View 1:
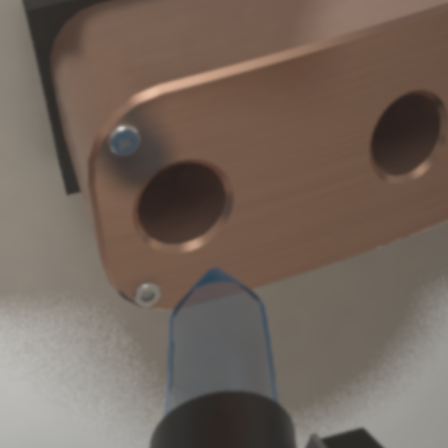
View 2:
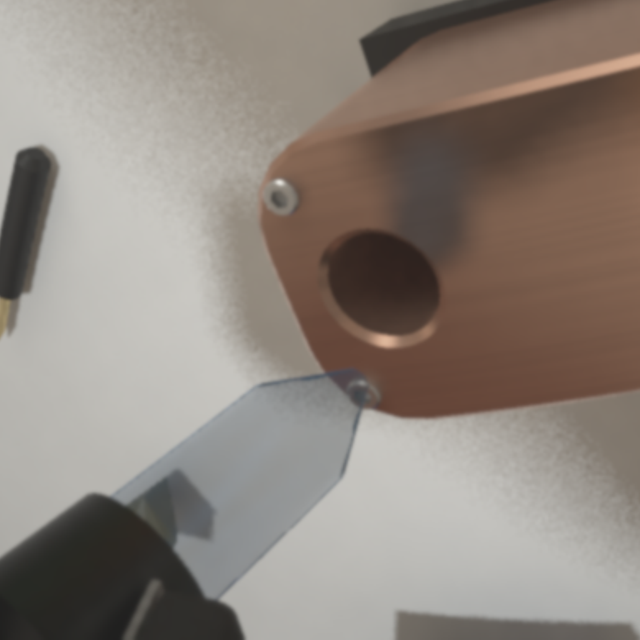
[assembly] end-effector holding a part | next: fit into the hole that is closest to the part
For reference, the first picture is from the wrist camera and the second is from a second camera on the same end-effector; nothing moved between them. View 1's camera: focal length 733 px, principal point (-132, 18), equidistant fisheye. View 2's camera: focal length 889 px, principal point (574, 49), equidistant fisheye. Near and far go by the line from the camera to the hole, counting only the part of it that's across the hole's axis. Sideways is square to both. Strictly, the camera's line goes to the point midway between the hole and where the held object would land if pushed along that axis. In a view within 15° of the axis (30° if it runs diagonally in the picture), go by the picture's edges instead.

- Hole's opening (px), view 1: (183, 207)
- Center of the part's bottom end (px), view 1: (214, 276)
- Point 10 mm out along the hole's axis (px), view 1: (204, 246)
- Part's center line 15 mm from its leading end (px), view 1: (219, 351)
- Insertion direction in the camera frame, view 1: [0.13, -0.24, 0.96]
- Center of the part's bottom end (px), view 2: (356, 381)
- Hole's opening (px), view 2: (380, 289)
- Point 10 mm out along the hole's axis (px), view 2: (346, 339)
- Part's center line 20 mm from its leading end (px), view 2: (219, 501)
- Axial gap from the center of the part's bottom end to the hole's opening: 12.2 mm
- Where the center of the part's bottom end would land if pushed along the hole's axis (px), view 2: (395, 316)
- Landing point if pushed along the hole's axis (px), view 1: (189, 227)
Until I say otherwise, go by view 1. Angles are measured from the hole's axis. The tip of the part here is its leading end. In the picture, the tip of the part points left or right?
right
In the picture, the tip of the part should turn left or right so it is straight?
left
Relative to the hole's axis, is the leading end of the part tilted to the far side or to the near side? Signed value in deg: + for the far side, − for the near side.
+9
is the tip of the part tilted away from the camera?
yes
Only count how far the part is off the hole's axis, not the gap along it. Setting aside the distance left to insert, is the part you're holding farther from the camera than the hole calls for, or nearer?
Farther
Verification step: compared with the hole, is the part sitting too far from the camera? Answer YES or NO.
YES
